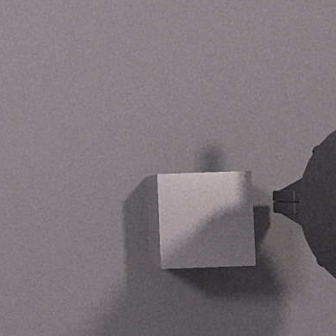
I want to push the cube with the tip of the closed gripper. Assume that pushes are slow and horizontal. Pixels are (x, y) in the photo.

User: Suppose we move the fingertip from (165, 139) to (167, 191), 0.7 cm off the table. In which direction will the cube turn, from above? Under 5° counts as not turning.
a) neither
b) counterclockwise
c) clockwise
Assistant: b
